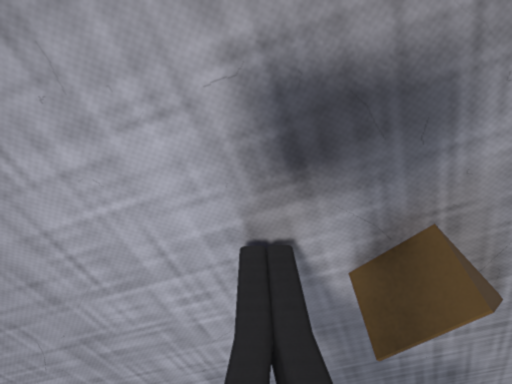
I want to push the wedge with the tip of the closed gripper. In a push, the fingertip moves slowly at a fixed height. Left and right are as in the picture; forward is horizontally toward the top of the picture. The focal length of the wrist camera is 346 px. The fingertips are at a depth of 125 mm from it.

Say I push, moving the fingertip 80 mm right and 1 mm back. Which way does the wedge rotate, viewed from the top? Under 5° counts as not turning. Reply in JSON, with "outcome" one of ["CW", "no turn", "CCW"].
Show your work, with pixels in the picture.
The push goes from (264, 265) to (478, 258).
In the picture, it goes mostly right.
The center of mass is at (430, 300). Projected to the push's height, it's at (423, 287).
The push's line passes above the center of mass.
Pushing right, above the center of mass, turns it clockwise.
Answer: {"outcome": "CW"}
